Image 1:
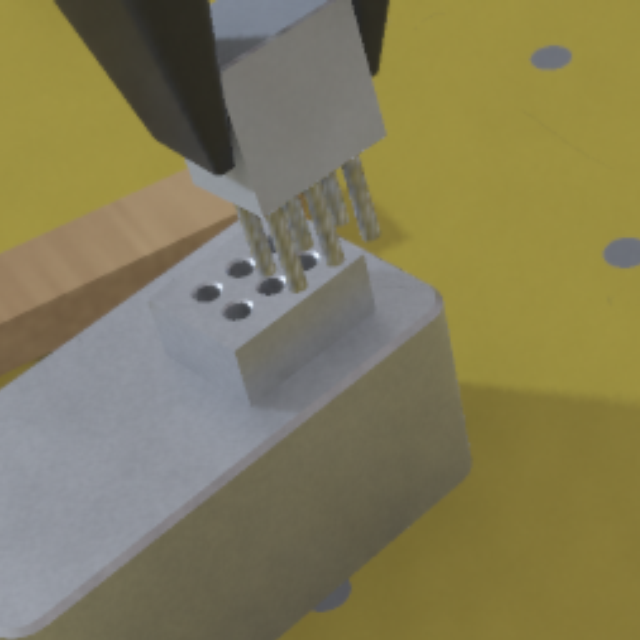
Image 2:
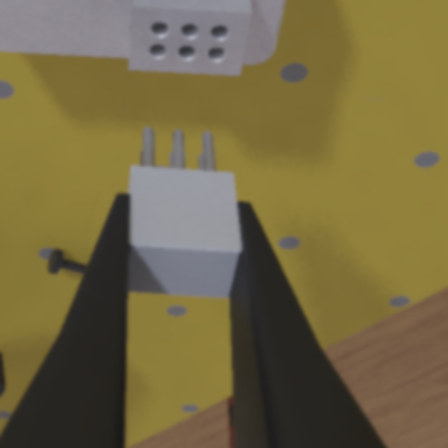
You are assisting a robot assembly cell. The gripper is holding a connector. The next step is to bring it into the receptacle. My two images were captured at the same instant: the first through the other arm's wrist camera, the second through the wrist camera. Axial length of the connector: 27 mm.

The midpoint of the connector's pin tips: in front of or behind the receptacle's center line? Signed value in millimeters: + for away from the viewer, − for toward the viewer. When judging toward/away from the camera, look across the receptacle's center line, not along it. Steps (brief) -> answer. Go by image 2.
Image 2: tip at (176,144), receptacle at (188,42)
Image 1: tip at (319,253), receptacle at (255,276)
Let g be the gap along the axis, d the offset away from image 2's camera, and s the offset to the right in image 2
s ≈ -2.4 mm
In image 2 it looks 17.6 mm out along the axis: 0.69 g + 0.73 d + 0.01 s = 17.6
In image 1 it looks 0.6 mm out along the axis: 0.79 g - 0.48 d + 0.39 s = 0.6
Solving: g = 10.6 mm, d = 14.2 mm
Answer: +14.2
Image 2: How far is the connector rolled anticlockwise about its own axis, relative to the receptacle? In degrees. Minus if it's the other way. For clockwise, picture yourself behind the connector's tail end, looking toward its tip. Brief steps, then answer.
Across its tip, its midline runs from (143,142) to (209,147)
Matched to the receptacle, that would run from (143,143) to (209,146)
So it's rolled about 2° clockwise
Answer: -2
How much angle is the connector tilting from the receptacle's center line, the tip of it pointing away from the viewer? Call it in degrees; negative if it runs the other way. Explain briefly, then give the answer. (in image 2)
If it were straight, the connector would be seen about 50° from end-on
It's seen about 44° from end-on
Its tail end leans 50 - 44 = 6° toward the viewer, so its tip points away from the viewer
Answer: +6
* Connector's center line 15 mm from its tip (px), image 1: (280,127)
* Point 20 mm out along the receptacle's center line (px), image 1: (214,126)
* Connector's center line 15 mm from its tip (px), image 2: (178,211)
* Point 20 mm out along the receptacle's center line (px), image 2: (191,131)
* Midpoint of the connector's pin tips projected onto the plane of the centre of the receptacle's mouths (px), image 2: (175,99)
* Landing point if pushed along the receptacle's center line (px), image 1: (338,331)
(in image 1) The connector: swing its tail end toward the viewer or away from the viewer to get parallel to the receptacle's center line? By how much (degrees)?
5 degrees toward
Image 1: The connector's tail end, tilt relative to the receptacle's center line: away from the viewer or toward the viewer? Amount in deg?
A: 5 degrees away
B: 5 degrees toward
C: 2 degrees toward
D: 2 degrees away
A
